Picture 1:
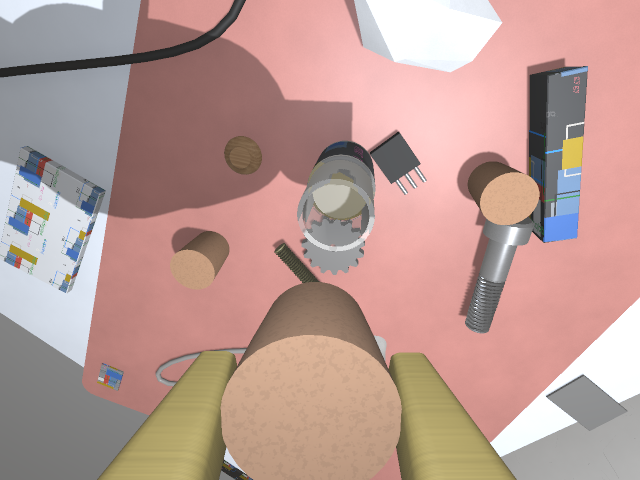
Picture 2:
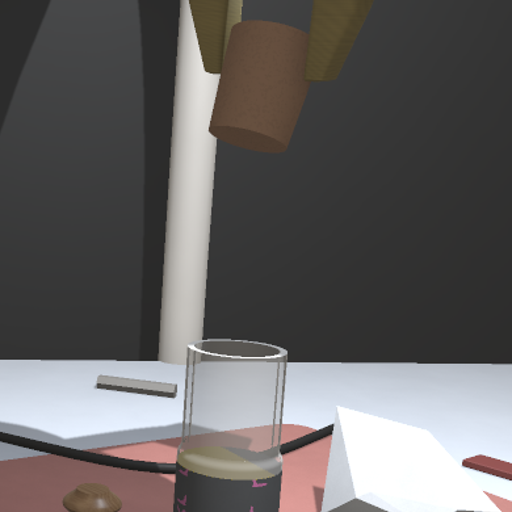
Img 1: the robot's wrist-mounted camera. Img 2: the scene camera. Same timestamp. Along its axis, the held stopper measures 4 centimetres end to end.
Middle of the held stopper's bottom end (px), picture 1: (315, 330)
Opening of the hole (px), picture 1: (335, 216)
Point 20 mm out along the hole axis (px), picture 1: (332, 232)
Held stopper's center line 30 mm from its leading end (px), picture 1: (312, 390)
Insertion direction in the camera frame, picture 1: [0.10, -0.42, 0.90]
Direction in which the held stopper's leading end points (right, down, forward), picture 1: [-0.01, -0.17, 0.99]
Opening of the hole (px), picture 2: (237, 348)
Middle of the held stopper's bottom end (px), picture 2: (247, 139)
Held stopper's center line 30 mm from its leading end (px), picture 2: (269, 64)
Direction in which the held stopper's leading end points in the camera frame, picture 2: [-0.28, 0.96, 0.01]
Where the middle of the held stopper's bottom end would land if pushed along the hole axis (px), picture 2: (232, 349)
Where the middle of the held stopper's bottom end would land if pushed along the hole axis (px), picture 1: (335, 224)
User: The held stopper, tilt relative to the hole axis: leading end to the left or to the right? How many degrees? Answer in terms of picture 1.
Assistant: Left, 3°
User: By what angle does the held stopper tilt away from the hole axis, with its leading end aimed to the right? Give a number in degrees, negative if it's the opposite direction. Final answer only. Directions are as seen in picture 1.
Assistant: -3
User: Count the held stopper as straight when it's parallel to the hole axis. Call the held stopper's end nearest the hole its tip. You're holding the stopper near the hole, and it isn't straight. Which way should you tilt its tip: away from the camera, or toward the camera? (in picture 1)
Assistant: toward
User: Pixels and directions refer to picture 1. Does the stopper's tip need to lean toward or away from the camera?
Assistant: It needs to lean toward the camera.
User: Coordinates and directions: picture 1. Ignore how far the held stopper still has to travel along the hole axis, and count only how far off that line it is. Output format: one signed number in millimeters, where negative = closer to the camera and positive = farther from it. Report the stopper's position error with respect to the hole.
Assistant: 4.2
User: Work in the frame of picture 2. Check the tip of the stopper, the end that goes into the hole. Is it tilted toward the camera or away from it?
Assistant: Toward the camera
